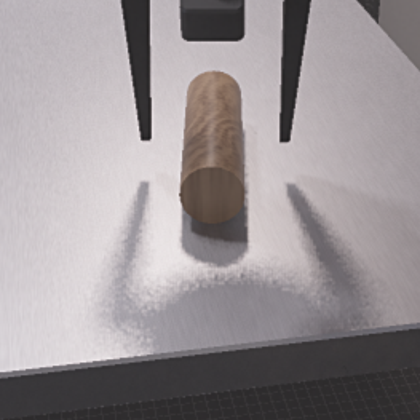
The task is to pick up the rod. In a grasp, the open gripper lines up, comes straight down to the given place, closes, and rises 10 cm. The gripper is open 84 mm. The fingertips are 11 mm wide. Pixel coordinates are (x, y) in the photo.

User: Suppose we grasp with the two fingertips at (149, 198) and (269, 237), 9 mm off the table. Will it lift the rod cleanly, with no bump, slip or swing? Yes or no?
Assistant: No
